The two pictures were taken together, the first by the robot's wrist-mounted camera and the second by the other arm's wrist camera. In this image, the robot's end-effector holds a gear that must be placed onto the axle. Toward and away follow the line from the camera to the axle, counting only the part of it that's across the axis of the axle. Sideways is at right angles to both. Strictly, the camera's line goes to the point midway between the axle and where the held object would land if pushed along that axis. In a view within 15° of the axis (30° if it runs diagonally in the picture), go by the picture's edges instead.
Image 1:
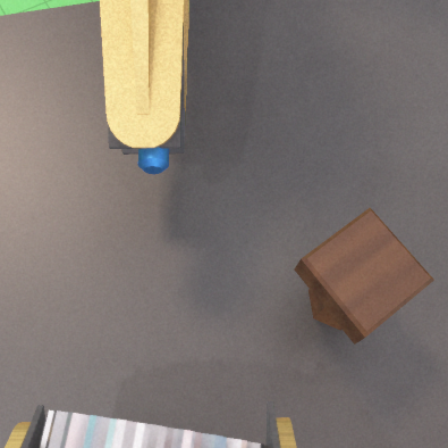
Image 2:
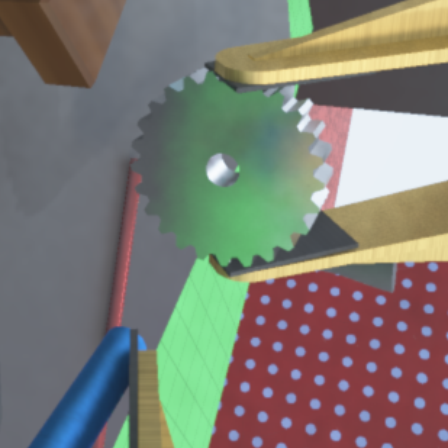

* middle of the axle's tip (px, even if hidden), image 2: x=129, y=340
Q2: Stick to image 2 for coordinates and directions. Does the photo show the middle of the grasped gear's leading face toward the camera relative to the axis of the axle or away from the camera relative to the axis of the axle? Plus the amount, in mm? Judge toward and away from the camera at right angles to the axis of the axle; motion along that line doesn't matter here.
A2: 2 mm toward
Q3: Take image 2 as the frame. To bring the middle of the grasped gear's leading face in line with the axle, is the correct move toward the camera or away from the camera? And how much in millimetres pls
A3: 2 mm away
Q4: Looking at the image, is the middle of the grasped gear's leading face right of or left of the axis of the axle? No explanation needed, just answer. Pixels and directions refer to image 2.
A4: left
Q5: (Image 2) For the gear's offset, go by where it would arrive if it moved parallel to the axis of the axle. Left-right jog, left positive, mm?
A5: -3 mm
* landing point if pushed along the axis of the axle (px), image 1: x=166, y=173
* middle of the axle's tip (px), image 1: x=153, y=170
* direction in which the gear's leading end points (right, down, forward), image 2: [-0.38, 0.13, -0.92]
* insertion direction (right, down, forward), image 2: [-0.38, 0.29, -0.88]
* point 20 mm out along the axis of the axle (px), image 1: x=151, y=247
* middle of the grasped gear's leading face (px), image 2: x=222, y=170
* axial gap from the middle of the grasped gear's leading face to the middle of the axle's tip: 60 mm
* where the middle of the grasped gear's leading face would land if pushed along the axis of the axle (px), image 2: x=119, y=321
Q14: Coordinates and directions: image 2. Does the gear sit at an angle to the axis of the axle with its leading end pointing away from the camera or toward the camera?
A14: toward
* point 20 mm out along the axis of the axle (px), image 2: x=170, y=275
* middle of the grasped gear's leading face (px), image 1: x=161, y=429
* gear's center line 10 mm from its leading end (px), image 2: x=234, y=158
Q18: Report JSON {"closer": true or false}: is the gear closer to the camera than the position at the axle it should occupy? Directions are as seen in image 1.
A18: {"closer": false}
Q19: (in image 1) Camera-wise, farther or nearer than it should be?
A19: Farther
